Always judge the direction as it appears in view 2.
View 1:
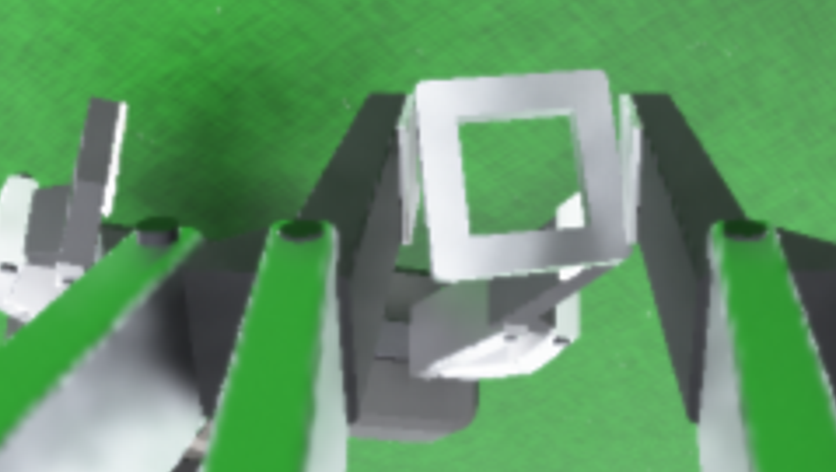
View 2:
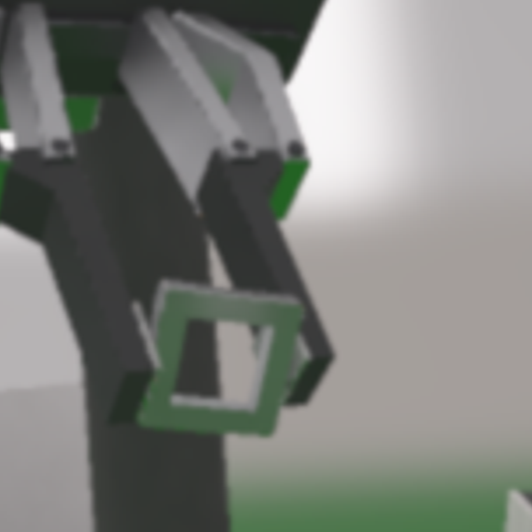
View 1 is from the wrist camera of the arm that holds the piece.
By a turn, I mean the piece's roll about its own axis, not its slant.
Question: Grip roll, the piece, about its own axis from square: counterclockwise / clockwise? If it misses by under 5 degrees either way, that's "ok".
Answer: clockwise
